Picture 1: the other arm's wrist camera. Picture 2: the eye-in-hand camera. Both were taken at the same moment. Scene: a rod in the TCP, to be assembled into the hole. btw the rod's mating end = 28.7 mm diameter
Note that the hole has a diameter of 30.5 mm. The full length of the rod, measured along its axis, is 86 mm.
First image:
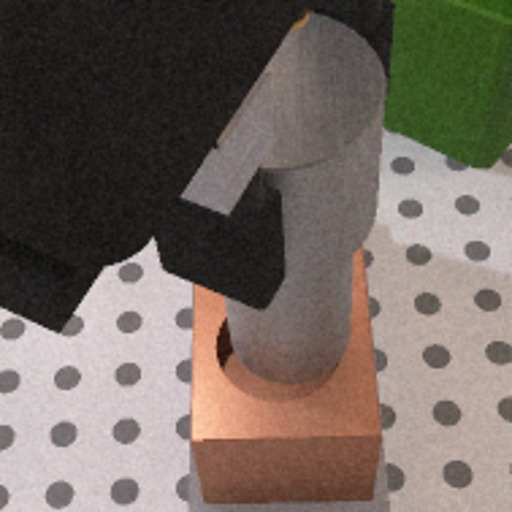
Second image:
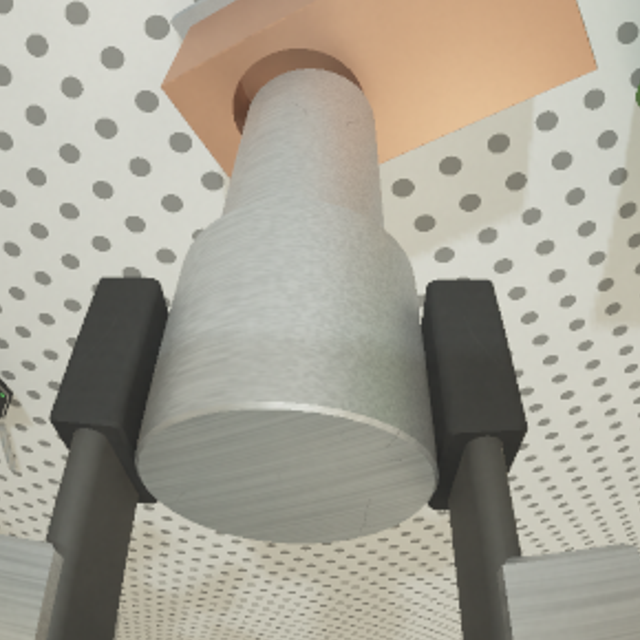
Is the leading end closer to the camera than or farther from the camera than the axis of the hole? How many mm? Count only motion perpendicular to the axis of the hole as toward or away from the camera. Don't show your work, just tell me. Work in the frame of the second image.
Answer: farther, 1.7 mm

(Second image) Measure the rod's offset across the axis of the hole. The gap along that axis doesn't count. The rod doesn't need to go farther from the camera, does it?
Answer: No, it doesn't.

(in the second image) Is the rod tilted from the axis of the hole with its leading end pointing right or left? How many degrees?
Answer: right, 2.1°

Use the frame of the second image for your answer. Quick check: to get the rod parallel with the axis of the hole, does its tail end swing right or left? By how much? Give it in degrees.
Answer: right, 2.1°
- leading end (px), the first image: (290, 329)
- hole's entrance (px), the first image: (278, 345)
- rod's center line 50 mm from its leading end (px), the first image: (282, 207)
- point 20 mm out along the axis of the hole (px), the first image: (276, 301)
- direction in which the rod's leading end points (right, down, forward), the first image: [0.10, 0.55, 0.83]
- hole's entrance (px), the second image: (298, 109)
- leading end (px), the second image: (310, 127)
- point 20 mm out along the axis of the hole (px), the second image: (296, 156)
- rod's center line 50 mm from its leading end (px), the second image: (298, 285)
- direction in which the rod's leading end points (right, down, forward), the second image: [-0.02, -0.63, 0.78]
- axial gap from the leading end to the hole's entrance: 4.8 mm
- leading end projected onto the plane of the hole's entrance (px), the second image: (310, 116)
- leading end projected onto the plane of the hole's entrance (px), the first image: (290, 339)
